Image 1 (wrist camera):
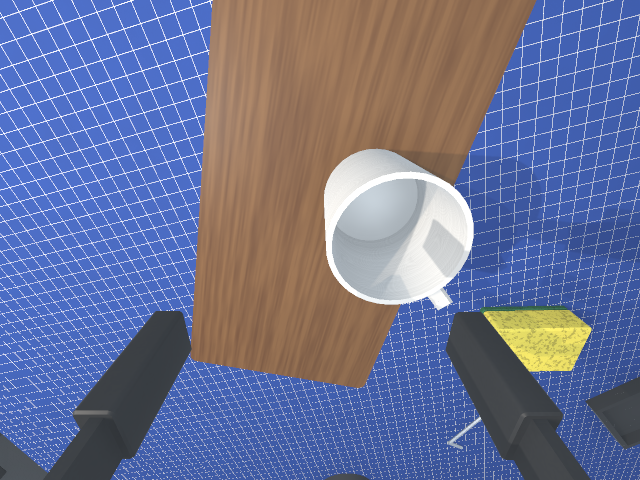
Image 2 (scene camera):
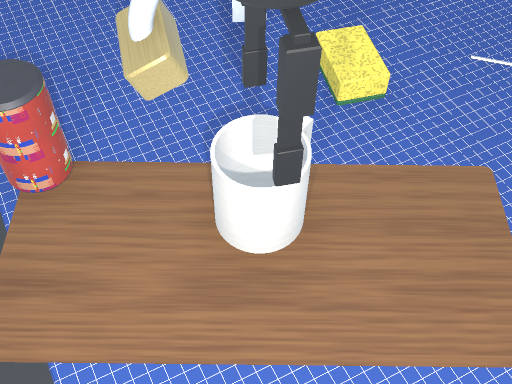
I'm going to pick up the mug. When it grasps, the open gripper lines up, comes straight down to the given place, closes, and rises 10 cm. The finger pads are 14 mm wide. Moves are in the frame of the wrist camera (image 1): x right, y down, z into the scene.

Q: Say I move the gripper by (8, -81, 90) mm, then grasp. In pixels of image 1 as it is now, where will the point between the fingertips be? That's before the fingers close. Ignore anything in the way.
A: (331, 161)

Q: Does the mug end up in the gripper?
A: No

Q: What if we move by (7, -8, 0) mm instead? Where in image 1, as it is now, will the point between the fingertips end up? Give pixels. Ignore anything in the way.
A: (340, 308)

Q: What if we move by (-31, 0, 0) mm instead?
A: (225, 331)

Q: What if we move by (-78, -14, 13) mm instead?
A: (113, 283)

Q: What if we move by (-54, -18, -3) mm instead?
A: (150, 276)
